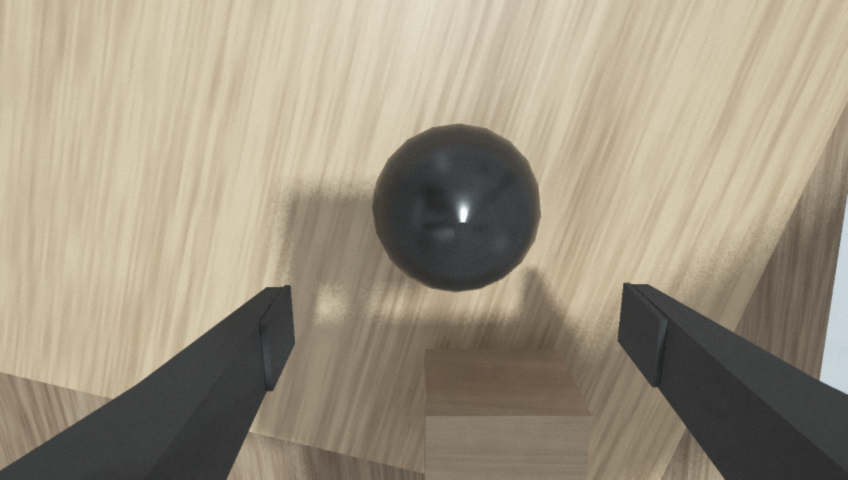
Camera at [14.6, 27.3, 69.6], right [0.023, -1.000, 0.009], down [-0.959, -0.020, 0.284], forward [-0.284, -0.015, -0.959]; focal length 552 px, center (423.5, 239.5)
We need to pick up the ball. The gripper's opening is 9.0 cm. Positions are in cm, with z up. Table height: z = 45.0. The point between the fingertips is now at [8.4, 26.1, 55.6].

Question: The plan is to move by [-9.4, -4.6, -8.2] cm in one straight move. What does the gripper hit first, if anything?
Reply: The wooden block

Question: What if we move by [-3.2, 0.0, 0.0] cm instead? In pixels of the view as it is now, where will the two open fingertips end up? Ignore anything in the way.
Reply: [298, 415] and [606, 412]

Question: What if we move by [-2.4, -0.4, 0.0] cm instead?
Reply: [309, 391] and [621, 388]
